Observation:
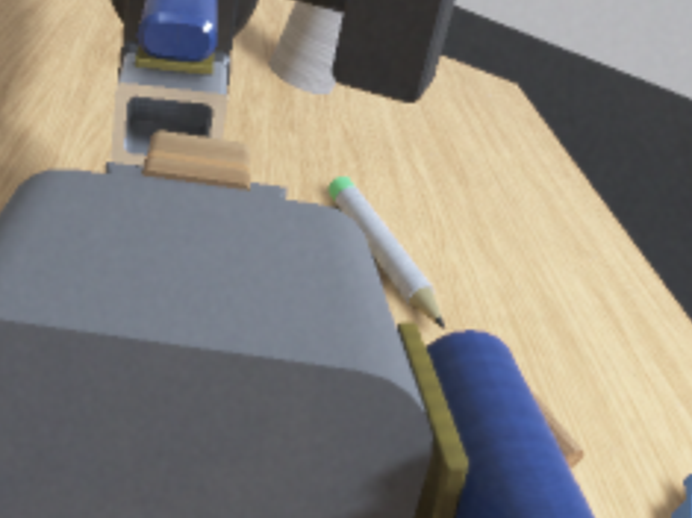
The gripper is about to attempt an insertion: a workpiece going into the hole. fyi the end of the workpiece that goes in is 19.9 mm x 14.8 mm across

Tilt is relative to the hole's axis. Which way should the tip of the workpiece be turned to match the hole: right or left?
Left
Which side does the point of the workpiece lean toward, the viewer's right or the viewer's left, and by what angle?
The viewer's right, 3°
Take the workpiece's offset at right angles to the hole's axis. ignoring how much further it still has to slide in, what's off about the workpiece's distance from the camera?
it's too close
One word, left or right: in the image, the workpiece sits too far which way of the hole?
right
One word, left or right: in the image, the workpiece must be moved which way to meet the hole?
left
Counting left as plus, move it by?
7 mm
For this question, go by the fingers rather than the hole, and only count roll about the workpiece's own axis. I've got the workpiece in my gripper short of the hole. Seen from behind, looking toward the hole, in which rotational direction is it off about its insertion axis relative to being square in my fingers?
Clockwise
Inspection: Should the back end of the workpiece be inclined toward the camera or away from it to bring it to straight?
The back end should be inclined 7° away from the camera.
